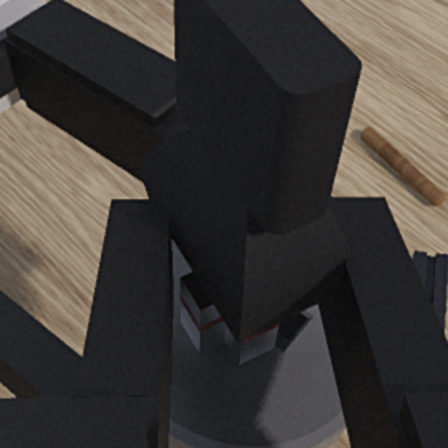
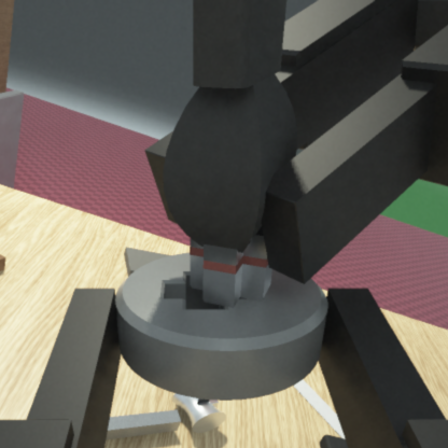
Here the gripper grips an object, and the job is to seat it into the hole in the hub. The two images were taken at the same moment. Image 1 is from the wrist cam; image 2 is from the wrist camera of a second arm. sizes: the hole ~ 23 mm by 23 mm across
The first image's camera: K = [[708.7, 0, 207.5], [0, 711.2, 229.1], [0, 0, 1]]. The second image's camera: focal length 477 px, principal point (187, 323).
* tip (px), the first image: (232, 320)
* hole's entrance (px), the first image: (254, 302)
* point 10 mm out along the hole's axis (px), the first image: (260, 279)
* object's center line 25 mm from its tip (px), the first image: (238, 255)
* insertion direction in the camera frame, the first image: [-0.06, 0.57, 0.82]
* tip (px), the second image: (230, 287)
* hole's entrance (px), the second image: (204, 289)
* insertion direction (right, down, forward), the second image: [0.00, 0.86, 0.50]
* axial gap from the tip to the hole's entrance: 0.8 mm
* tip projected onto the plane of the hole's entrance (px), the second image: (230, 290)
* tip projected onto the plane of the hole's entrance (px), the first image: (231, 321)

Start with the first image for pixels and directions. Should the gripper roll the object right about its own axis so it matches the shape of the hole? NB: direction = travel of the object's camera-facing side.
yes

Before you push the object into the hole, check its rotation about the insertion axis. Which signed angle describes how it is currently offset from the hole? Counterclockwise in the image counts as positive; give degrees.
-22°

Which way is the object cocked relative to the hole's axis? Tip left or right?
right

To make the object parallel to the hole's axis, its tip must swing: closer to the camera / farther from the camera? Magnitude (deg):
2° farther

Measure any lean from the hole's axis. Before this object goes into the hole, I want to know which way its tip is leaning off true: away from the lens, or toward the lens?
Toward the lens

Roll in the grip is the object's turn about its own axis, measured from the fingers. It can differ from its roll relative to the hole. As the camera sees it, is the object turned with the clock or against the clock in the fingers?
against

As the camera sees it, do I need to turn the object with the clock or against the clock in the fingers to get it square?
with

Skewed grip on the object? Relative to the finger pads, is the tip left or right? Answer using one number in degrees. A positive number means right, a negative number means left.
-1

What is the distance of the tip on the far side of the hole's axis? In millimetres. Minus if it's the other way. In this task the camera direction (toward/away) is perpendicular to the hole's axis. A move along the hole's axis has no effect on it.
-6.2

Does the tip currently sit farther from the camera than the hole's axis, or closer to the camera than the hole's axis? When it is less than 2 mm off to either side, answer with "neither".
closer

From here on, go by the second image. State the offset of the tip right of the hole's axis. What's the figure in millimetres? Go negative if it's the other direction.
7.4

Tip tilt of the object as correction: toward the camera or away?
As correction, the tip should be tilted 4° toward the camera.

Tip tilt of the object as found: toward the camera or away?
As found, the tip is tilted 4° away from the camera.
